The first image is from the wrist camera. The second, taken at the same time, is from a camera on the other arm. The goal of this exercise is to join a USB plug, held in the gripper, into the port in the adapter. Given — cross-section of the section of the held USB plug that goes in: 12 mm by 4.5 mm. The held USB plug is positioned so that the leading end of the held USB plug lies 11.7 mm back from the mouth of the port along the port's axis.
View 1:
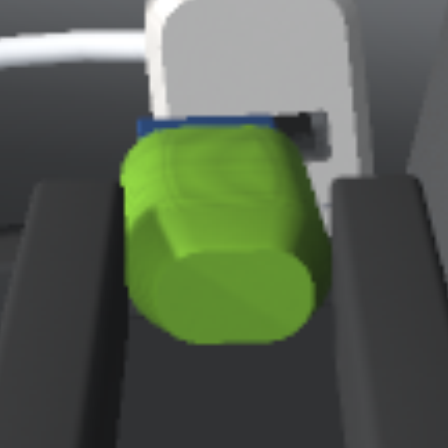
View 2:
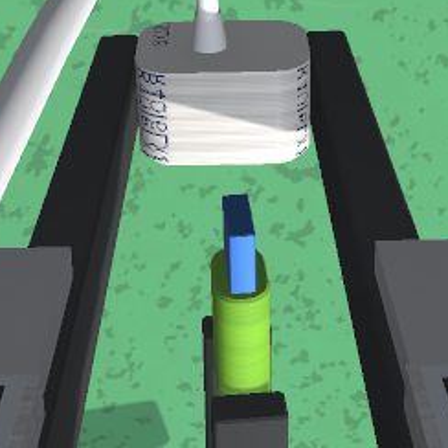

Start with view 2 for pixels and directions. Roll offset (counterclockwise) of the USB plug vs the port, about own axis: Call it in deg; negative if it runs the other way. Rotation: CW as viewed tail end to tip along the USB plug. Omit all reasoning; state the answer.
-5
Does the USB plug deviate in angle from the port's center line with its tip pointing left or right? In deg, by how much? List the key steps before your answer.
Tip at (238, 214)
30 mm back along its center line: (241, 352)
If it were straight, that would be at (241, 356)
The difference has a component of 0.6 px right
At about 5.57 px/mm, that's 0.6 / 5.57 = 0.1 mm
Its tail end leans asin(0.1 / 30) = 0° that way
=> 0 degrees
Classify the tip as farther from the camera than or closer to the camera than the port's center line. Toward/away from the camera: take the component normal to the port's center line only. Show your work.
View 2: tip at (238, 214), port at (211, 138)
View 1: tip at (205, 140), port at (263, 142)
Let g be the gap along the axis, d the offset away from view 2's camera, and s the offset to the right in view 2
s ≈ 4.2 mm
In view 2 it looks 12.8 mm out along the axis: 0.87 g - 0.49 d + 0.01 s = 12.8
In view 1 it looks -5.1 mm across the axis (right is positive): 1.0 d + 0.04 s = -5.1
Solving: g = 11.7 mm, d = -5.3 mm
=> closer
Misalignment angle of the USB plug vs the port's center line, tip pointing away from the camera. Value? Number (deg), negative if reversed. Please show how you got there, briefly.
Tip at (238, 214)
30 mm back along its center line: (241, 352)
If it were straight, that would be at (241, 356)
The difference has a component of 4.2 px farther from the camera
At about 3.78 px/mm, that's 4.2 / 3.78 = 1.1 mm
Its tail end leans asin(1.1 / 30) = 2° that way, so its tip points closer to the camera
=> -2
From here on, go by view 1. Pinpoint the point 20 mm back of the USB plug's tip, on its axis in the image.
(218, 208)
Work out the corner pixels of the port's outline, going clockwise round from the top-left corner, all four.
(194, 123), (327, 109), (332, 160), (200, 174)
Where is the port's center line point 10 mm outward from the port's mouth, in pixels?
(268, 174)
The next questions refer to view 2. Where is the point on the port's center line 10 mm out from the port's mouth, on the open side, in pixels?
(213, 189)
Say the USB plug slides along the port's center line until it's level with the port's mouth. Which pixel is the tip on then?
(237, 153)
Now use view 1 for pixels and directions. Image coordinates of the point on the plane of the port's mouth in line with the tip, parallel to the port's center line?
(203, 104)
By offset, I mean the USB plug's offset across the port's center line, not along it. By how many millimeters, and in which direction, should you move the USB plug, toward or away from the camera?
4.2 mm away from the camera
